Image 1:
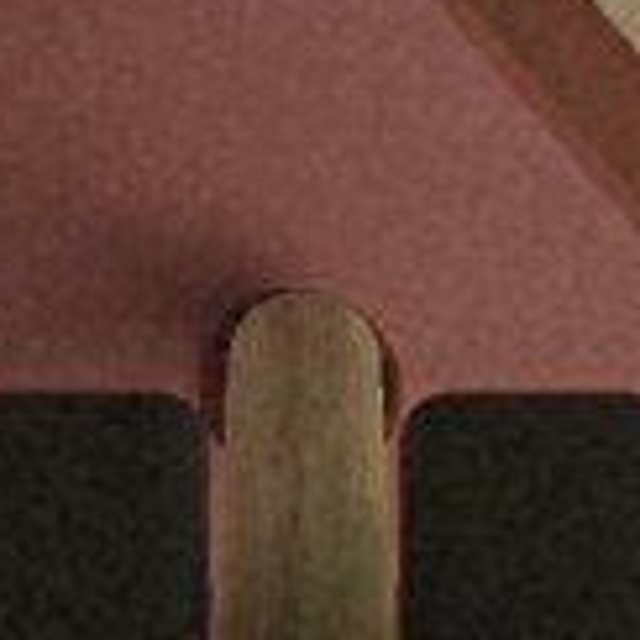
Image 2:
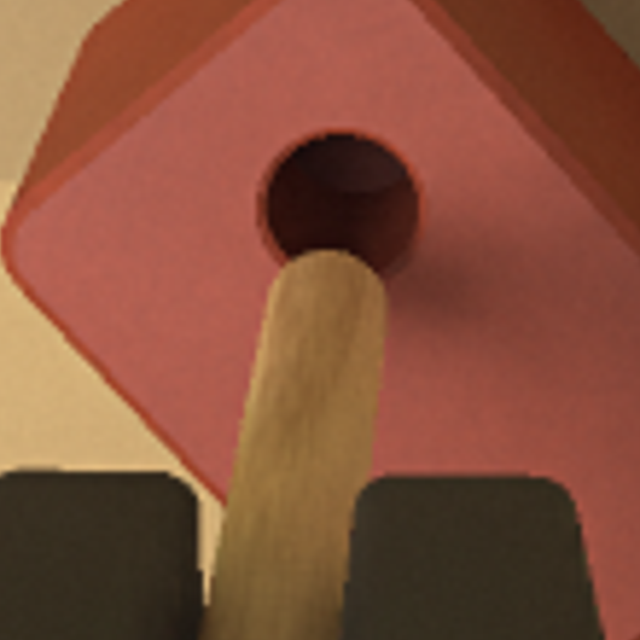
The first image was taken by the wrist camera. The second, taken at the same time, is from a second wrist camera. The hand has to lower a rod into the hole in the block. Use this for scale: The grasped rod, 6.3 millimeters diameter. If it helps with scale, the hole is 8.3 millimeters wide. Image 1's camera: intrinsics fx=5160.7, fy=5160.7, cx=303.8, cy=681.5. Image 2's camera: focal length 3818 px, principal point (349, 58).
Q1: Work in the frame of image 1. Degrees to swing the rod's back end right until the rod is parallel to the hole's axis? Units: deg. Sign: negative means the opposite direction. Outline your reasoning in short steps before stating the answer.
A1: Tip at (304, 364)
30 mm back along its center line: (304, 608)
If it were straight, that would be at (304, 608)
The difference has a component of 0.0 px left
At about 27.79 px/mm, that's 0.0 / 27.79 = 0.0 mm
Its back end leans asin(0.0 / 30) = 0° that way
Answer: 0
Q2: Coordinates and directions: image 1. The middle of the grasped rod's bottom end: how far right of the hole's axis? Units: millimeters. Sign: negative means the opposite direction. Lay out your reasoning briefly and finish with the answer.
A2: Tip at (304, 364), hole at (293, 391)
Gap along the axis ≈ 6.6 mm
Pushed straight in, it lands at (304, 318)
Its miss has a component of 10.1 px right
Scale that way ≈ 23.4 px/mm
Offset = 10.1 / 23.4 = 0.4 mm
Answer: +0.4
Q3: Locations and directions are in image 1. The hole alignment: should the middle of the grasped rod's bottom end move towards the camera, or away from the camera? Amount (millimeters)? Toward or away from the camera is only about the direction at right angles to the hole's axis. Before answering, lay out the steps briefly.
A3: Image 1: tip at (304, 364), hole at (293, 391)
Image 2: tip at (327, 308), hole at (341, 210)
Let g be the gap along the axis, d the offset away from image 1's camera, and s the offset to the right in image 1
s ≈ 0.4 mm
In image 1 it looks -1.1 mm out along the axis: 0.3 g + 0.95 d = -1.1
In image 2 it looks 5.1 mm out along the axis: 0.3 g - 0.94 d + 0.14 s = 5.1
Solving: g = 6.6 mm, d = -3.3 mm
Answer: 3.3 mm away
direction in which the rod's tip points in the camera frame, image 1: [0.00, -0.35, 0.94]
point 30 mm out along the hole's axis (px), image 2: (310, 406)
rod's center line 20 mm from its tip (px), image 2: (305, 446)
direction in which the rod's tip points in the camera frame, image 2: [0.05, -0.26, 0.96]
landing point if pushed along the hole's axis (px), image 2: (333, 268)
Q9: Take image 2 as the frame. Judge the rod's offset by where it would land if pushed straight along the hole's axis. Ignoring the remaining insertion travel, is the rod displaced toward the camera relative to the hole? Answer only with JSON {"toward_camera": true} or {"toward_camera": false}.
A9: {"toward_camera": false}
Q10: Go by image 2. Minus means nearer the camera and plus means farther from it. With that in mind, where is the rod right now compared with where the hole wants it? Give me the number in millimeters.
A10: +3.3 mm
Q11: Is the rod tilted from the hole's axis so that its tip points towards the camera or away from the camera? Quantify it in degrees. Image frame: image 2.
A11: 0 deg
